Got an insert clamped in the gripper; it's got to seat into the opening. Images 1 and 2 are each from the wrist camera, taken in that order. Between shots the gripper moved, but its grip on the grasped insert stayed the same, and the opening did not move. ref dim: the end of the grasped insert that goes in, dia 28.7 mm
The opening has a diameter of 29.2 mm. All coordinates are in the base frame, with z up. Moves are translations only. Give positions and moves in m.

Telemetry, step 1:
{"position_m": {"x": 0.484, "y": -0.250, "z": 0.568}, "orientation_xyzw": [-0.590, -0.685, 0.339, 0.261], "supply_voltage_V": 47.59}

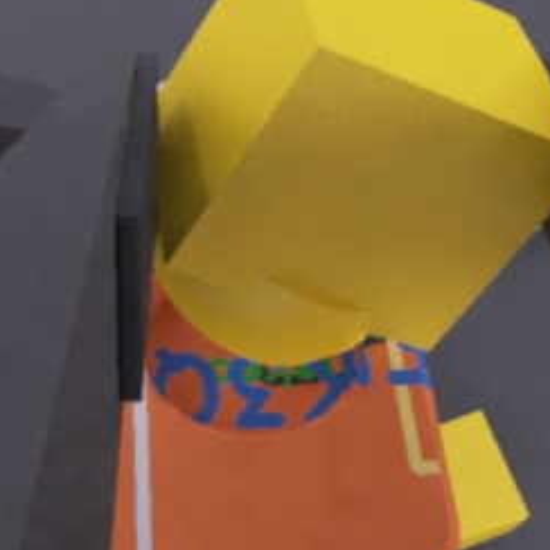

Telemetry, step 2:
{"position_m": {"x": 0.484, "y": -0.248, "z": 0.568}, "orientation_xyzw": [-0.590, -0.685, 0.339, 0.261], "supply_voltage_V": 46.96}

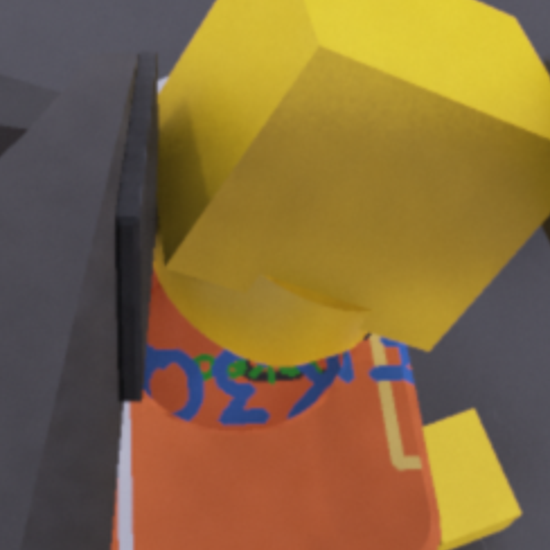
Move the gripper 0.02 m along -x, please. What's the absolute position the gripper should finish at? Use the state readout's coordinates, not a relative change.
{"x": 0.464, "y": -0.248, "z": 0.568}
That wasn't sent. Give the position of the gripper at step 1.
{"x": 0.484, "y": -0.250, "z": 0.568}
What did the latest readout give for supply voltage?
46.96 V
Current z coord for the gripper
0.568 m
